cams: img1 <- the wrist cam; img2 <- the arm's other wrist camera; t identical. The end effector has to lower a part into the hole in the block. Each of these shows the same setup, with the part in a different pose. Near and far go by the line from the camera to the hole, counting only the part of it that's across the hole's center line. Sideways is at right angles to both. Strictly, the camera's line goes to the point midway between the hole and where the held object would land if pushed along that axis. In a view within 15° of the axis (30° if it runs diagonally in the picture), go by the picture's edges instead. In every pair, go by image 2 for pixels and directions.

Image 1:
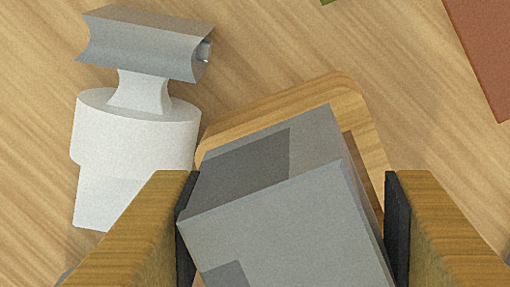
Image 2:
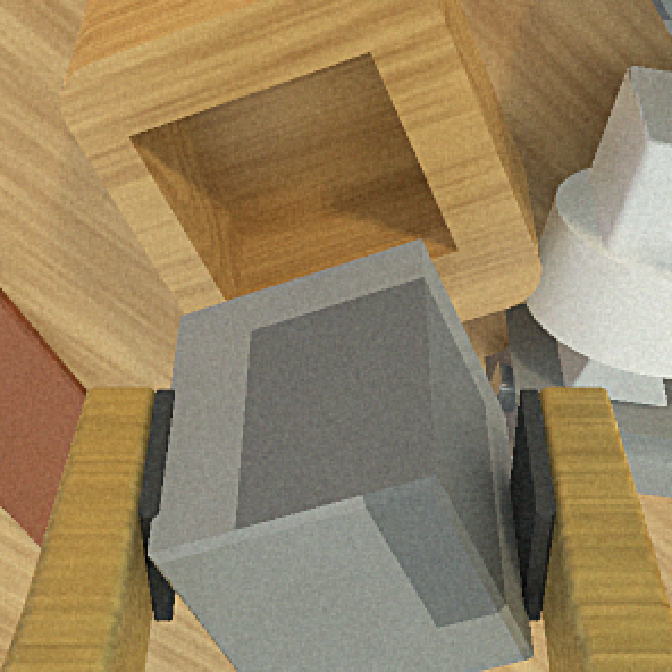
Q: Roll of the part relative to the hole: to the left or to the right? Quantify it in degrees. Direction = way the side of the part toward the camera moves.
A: 0 deg
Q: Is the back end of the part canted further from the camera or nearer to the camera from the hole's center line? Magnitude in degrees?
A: 0 deg
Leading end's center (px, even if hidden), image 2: (348, 363)
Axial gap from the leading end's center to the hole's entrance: 17.1 mm

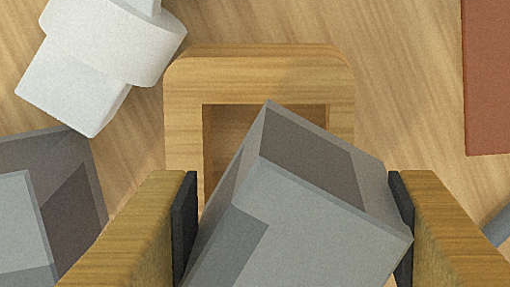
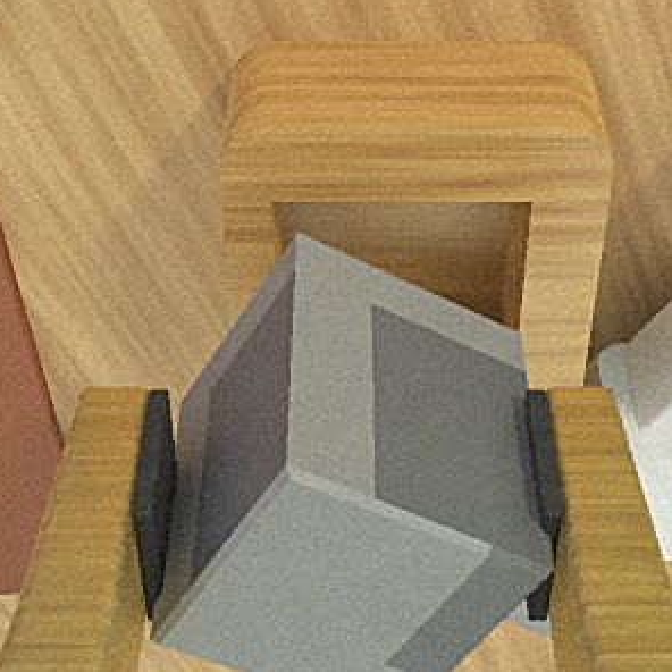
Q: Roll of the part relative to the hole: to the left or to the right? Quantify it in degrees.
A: Right, 30 deg
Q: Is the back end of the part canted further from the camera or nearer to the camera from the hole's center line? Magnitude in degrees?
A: 0 deg
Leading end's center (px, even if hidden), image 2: (347, 364)
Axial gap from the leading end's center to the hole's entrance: 11.7 mm

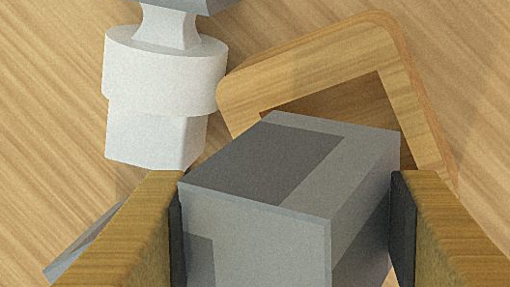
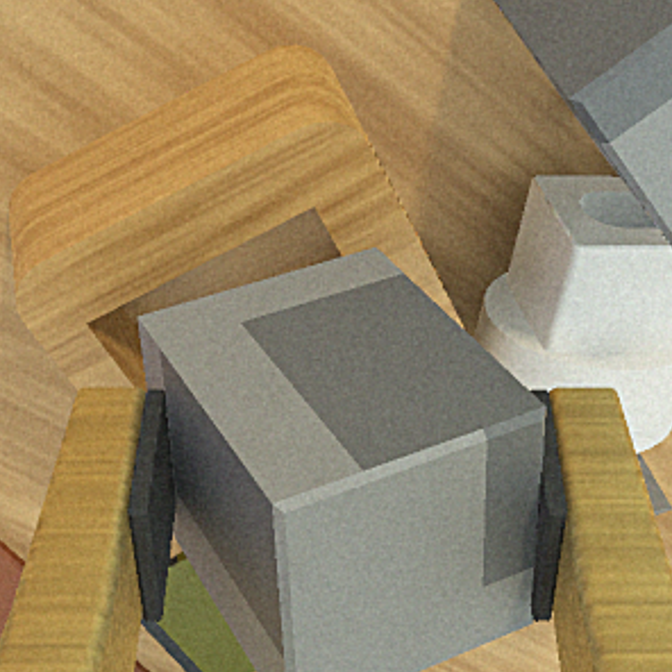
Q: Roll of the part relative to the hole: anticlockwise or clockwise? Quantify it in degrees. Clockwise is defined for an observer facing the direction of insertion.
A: Clockwise, 24 deg
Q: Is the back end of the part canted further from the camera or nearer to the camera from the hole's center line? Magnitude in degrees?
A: Nearer, 1 deg
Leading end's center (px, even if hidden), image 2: (265, 382)
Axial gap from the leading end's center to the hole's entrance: 10.2 mm

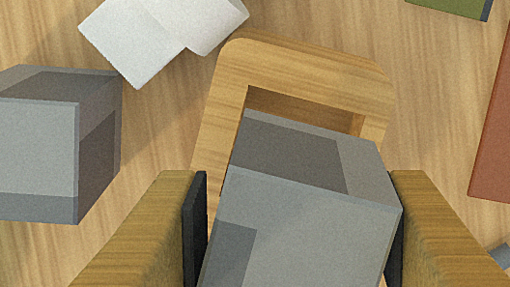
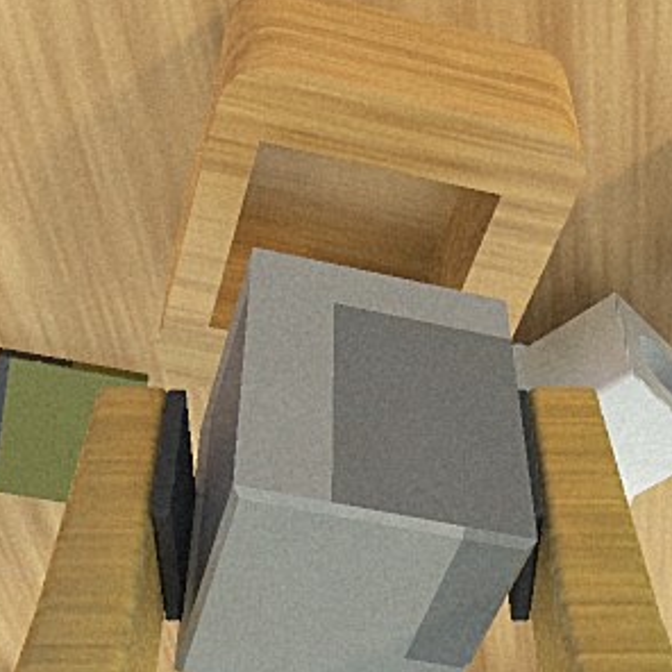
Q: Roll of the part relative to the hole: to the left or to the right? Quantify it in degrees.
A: 0 deg
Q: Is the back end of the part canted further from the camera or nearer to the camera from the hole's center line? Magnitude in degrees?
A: 0 deg
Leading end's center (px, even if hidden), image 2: (347, 362)
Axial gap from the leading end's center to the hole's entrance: 19.2 mm

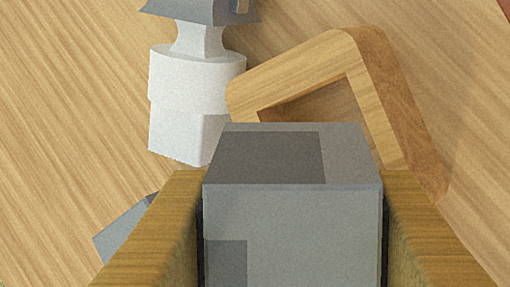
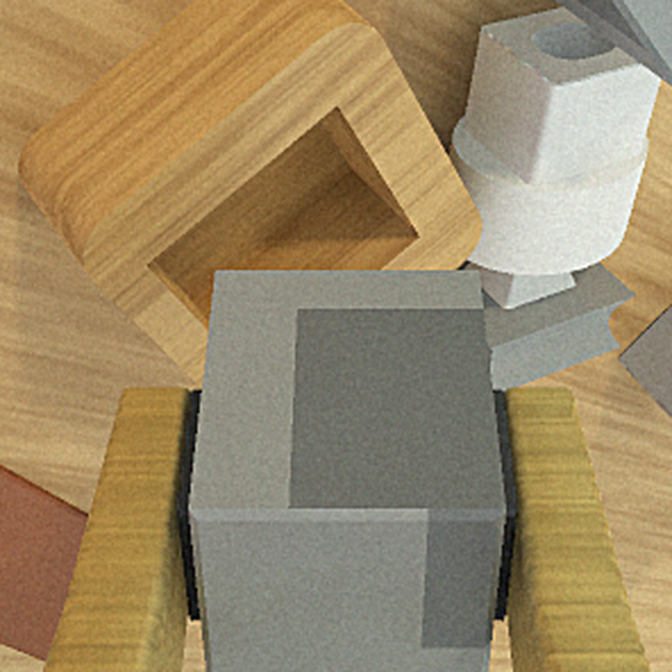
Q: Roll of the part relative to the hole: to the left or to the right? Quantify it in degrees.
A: Right, 27 deg
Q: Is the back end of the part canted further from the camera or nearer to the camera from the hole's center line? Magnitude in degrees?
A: Nearer, 19 deg
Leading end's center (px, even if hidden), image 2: (347, 362)
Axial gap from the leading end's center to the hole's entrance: 23.8 mm

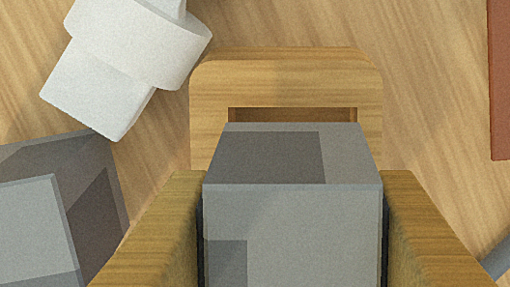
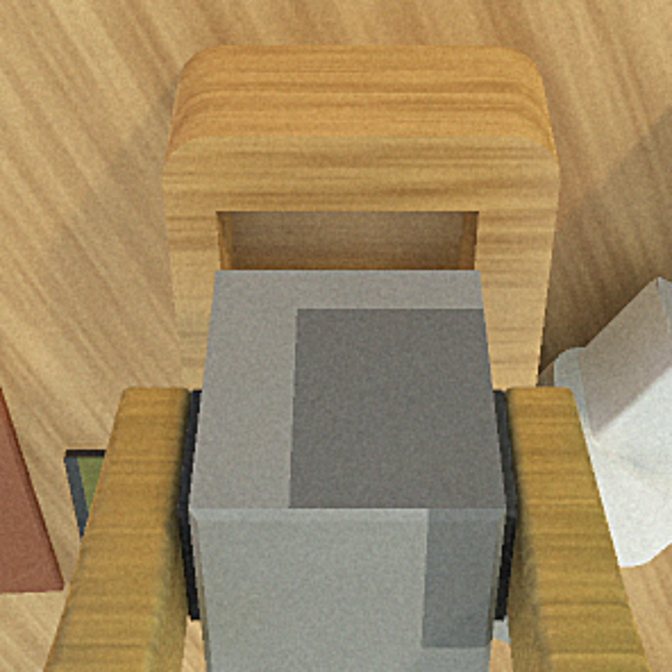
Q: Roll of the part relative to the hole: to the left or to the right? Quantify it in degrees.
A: 0 deg
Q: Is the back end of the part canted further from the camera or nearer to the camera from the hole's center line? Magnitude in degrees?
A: 0 deg
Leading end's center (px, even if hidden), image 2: (347, 362)
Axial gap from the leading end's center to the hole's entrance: 9.7 mm
